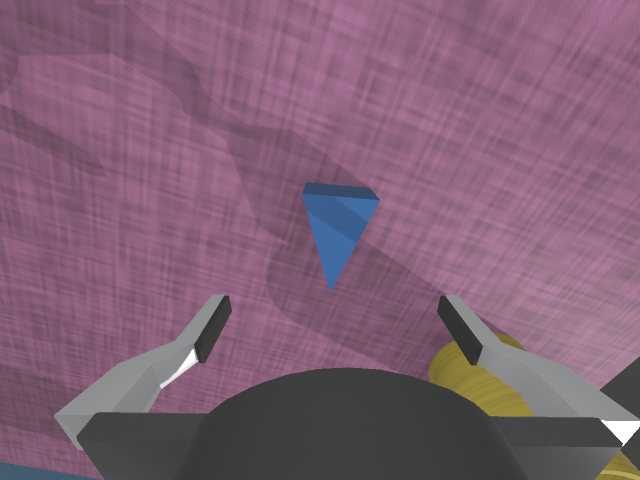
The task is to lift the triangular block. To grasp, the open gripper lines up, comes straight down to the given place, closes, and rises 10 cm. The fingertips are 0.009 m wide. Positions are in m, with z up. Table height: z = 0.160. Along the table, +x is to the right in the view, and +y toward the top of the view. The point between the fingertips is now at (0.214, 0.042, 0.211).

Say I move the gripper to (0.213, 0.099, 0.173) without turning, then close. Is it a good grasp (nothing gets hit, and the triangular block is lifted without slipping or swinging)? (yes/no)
no
